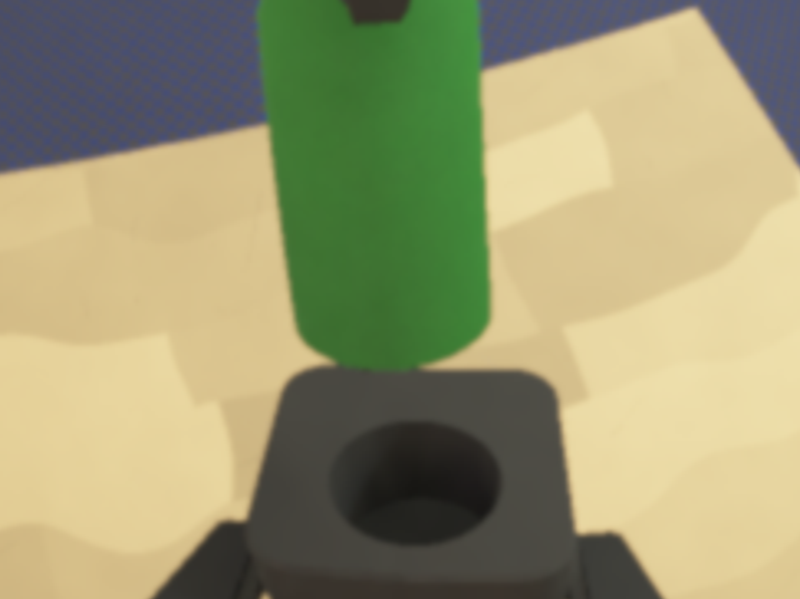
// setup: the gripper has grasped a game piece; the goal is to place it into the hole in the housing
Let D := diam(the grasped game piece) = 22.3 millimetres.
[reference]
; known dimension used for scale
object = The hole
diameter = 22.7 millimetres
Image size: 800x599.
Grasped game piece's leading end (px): (393, 317)
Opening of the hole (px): (415, 479)
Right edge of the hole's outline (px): (501, 473)
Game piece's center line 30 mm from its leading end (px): (371, 67)
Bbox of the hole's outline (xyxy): [328, 420, 501, 546]
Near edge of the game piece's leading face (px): (395, 370)
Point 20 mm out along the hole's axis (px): (408, 384)
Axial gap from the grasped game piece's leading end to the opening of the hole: 29.2 mm
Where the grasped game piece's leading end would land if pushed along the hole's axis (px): (404, 468)
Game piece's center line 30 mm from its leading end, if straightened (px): (381, 82)
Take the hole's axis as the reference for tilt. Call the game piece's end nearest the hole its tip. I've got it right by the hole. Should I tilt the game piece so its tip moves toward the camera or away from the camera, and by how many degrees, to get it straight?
Tip away from the camera, 9.0°
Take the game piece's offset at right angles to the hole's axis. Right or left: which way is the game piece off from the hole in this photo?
It's off to the left.
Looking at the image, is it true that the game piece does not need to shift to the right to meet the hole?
No
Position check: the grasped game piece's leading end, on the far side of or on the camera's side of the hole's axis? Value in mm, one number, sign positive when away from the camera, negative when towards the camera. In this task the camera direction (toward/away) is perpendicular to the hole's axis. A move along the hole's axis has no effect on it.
2.2
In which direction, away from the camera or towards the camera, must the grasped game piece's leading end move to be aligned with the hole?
Towards
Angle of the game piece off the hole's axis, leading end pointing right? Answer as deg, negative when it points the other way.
1.8
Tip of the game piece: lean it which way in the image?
Left
